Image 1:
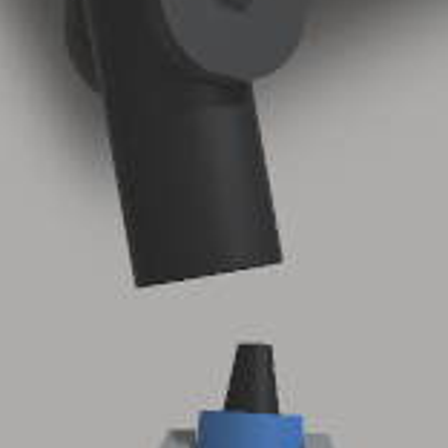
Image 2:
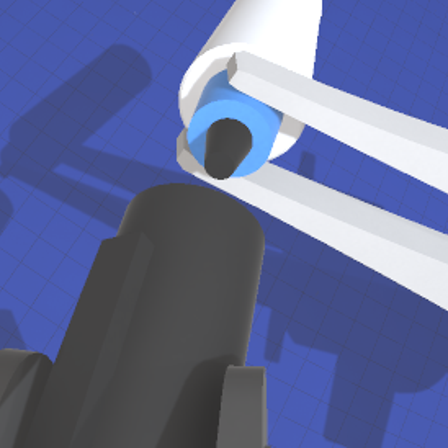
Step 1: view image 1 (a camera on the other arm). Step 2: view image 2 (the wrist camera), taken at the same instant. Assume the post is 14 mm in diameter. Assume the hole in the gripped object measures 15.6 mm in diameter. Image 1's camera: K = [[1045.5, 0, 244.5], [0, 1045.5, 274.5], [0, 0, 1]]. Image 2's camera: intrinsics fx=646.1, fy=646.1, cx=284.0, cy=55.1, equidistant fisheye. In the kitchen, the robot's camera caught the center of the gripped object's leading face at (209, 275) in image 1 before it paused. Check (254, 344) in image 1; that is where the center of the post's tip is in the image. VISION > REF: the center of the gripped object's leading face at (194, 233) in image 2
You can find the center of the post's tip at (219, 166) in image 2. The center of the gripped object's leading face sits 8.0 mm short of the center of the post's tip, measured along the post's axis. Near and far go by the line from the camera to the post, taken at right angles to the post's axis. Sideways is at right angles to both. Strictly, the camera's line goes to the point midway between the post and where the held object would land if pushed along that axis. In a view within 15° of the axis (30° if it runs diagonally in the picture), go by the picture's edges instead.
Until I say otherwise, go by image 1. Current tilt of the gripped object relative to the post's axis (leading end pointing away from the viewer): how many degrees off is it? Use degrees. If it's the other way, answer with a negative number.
7.0
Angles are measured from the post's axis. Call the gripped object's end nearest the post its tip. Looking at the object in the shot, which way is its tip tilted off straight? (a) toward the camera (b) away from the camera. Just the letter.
b
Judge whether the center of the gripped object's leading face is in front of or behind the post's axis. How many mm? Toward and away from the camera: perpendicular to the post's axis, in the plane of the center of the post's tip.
1.3 mm in front
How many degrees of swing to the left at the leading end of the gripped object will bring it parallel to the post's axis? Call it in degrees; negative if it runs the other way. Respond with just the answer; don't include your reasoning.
13.3
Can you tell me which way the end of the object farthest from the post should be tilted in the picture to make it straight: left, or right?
Right
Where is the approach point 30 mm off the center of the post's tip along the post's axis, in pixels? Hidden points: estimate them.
(267, 107)
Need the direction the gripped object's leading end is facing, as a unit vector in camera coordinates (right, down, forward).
[0.17, 0.98, 0.00]
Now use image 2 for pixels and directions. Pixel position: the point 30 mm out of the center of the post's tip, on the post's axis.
(165, 309)
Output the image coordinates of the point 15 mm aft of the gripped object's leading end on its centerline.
(167, 329)
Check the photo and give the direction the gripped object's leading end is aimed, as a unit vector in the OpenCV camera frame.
[0.10, -0.54, 0.84]
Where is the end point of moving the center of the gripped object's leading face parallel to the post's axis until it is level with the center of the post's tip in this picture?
(206, 201)
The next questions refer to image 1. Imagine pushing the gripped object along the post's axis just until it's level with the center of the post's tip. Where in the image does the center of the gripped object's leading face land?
(205, 340)
